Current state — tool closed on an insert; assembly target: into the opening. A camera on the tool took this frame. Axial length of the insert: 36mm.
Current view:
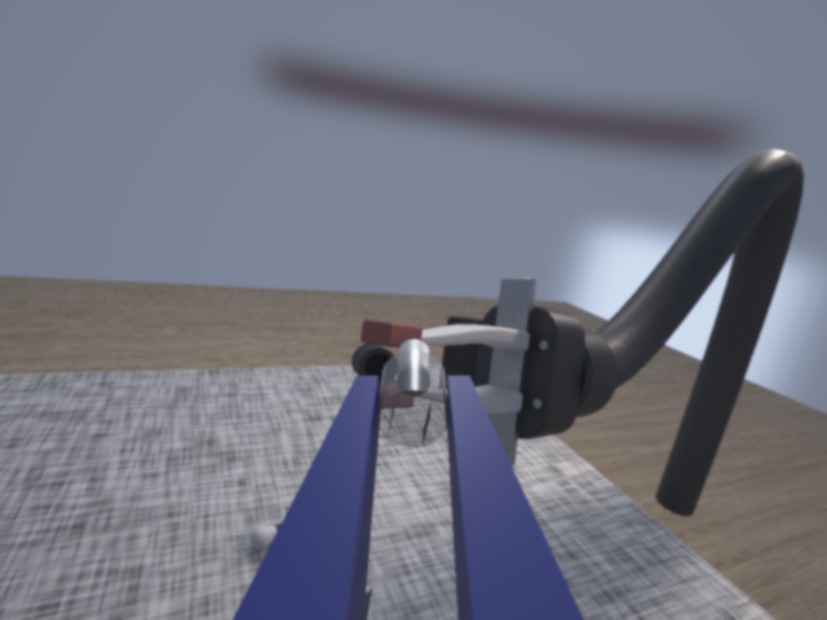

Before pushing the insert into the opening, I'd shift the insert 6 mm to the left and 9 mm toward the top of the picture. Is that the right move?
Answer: Not yet. That move goes the wrong way. Swing the insert's back end 15° to the right and 25° toward the top of the picture, pivoting on its tip. Shift the insert 6 mm to the left and 9 mm toward the bottom of the picture. Then slide it straight in.
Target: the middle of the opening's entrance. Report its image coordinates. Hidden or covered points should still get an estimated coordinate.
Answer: (379, 367)
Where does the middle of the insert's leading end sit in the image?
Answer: (414, 351)
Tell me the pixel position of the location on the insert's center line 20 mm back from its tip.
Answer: (413, 385)
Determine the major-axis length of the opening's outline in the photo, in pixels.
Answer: 29
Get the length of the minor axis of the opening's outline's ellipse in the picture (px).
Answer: 28
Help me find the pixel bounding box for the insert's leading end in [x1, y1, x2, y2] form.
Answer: [399, 339, 428, 364]
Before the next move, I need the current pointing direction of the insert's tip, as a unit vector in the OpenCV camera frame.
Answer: [0.01, -0.43, 0.90]
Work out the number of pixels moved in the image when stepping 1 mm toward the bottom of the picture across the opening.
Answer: 2.4
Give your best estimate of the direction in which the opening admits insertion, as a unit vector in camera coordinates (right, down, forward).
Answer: [-0.27, 0.00, 0.96]
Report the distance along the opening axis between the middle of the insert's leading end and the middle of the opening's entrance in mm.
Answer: Can't tell exactly when looking along the axis: about 17 to 37 mm. A side view would settle it.
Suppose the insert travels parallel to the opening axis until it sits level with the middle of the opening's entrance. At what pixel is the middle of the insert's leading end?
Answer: (392, 344)
